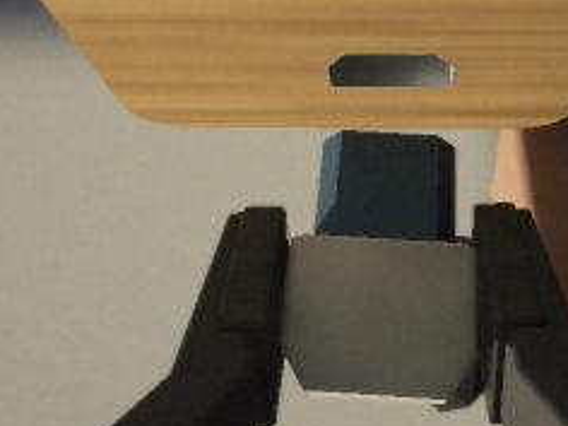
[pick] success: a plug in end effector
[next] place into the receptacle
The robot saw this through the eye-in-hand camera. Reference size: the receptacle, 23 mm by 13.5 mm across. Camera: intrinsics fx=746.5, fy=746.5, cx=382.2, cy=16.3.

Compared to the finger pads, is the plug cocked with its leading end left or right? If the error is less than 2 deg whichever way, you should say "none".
right
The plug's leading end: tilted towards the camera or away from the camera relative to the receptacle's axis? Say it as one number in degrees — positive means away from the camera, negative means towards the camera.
0
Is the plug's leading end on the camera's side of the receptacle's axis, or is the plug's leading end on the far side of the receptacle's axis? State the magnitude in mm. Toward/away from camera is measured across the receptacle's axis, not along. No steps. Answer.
3.5 mm to the camera's side
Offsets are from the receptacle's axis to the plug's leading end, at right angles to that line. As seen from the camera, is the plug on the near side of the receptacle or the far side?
near
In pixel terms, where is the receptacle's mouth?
(390, 70)
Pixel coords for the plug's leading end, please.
(389, 145)
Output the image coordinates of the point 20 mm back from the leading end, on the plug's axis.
(382, 267)
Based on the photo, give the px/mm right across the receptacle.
5.4
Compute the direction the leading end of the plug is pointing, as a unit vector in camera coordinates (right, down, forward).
[0.06, -0.86, 0.50]
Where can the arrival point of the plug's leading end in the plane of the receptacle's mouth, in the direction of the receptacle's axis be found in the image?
(390, 61)
